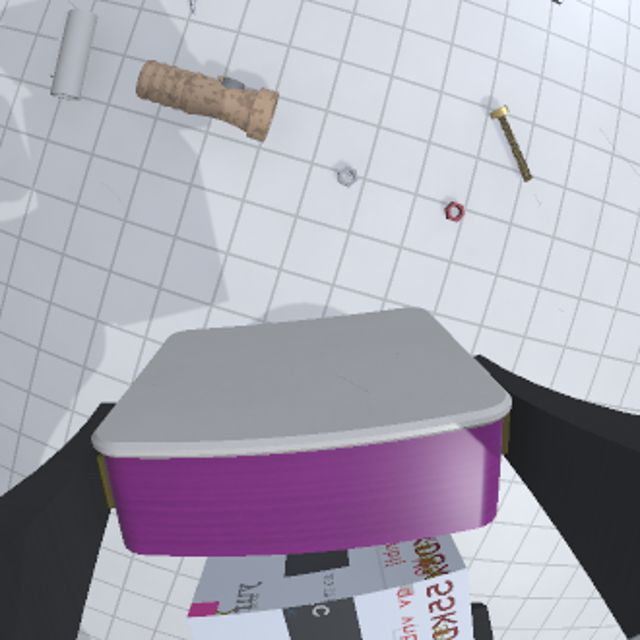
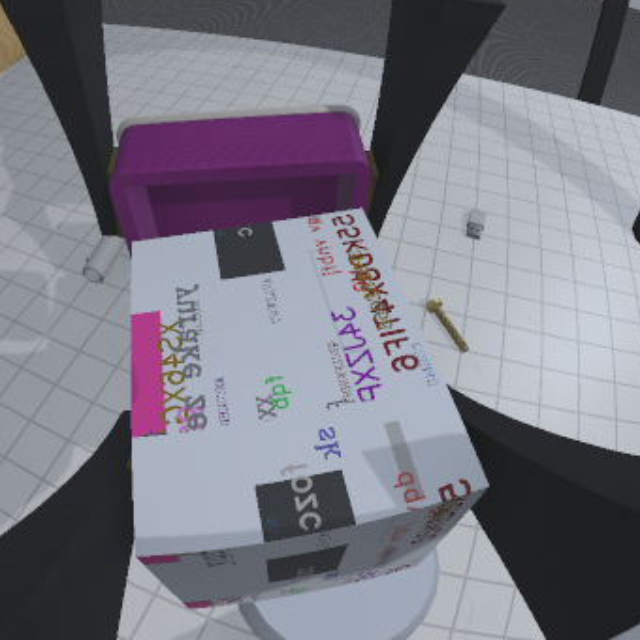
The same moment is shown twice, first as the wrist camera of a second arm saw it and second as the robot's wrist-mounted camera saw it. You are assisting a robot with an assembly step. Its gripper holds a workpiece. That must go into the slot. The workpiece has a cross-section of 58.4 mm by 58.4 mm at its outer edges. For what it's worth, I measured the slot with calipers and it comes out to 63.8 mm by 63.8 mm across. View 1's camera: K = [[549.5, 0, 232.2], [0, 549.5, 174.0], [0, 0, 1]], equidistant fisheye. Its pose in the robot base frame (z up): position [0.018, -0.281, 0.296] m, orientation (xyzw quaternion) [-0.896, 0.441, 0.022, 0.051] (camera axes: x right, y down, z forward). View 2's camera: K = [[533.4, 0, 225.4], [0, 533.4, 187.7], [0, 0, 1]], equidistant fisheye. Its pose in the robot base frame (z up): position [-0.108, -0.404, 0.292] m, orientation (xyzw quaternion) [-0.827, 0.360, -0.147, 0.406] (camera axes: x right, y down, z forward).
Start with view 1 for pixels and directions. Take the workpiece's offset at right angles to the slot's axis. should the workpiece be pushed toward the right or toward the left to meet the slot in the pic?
toward the left
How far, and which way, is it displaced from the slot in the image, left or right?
2.3 mm right
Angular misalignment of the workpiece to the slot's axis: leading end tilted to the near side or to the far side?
far side
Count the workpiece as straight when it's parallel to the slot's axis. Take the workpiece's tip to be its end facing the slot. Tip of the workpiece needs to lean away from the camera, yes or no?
No
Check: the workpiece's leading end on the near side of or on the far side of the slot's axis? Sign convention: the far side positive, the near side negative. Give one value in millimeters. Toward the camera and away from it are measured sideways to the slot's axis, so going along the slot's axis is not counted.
-3.7
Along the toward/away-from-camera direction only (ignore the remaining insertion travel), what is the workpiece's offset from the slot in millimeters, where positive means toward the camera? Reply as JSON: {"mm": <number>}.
{"mm": 3.7}
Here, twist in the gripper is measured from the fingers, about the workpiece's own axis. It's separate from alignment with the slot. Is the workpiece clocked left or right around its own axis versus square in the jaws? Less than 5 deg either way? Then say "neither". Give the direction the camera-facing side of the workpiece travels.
neither
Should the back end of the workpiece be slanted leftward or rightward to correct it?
It should be slanted leftward.
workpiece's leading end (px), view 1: (322, 533)
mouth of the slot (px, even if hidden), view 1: (307, 459)
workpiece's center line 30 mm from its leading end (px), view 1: (342, 618)
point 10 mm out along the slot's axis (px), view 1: (310, 493)
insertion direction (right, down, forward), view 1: [-0.11, -0.99, 0.01]
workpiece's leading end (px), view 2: (254, 302)
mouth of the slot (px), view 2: (245, 255)
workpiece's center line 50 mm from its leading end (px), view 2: (289, 462)
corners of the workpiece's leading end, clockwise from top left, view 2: (131, 241), (361, 207), (346, 345), (169, 373)
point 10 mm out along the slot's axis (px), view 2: (246, 280)
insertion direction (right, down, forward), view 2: [0.00, -0.68, 0.73]
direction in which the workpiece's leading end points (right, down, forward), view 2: [-0.12, -0.58, 0.80]
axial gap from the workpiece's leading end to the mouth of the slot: 20.9 mm
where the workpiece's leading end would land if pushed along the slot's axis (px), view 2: (252, 247)
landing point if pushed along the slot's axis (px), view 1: (317, 466)
